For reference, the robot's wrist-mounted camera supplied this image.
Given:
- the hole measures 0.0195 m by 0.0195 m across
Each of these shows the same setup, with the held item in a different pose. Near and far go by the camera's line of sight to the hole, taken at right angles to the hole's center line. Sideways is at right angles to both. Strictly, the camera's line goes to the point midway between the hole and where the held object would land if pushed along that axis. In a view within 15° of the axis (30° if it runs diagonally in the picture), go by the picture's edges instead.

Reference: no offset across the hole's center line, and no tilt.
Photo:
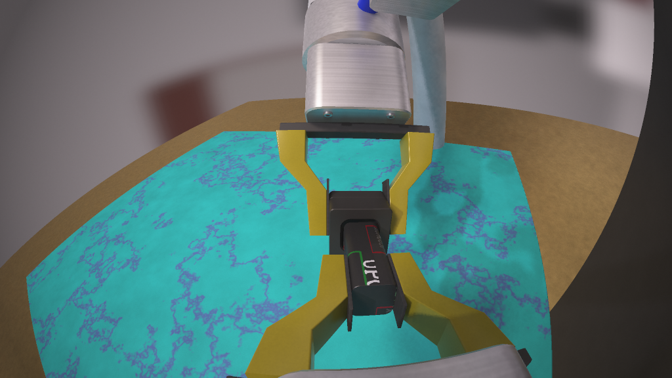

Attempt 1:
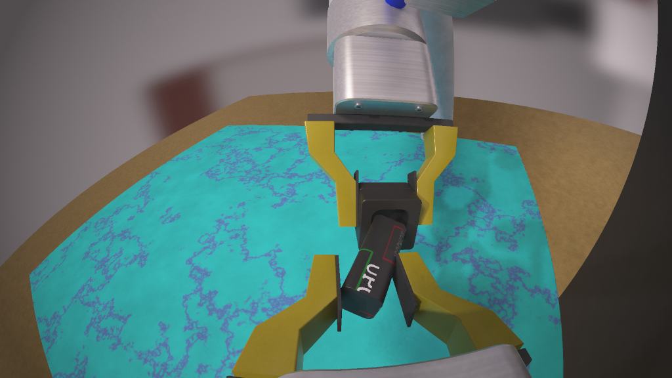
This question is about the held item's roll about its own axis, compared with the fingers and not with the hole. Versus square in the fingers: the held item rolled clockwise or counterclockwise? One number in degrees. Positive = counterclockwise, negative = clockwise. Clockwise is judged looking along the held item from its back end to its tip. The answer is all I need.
-12

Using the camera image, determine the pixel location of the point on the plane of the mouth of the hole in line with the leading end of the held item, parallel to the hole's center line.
(385, 226)
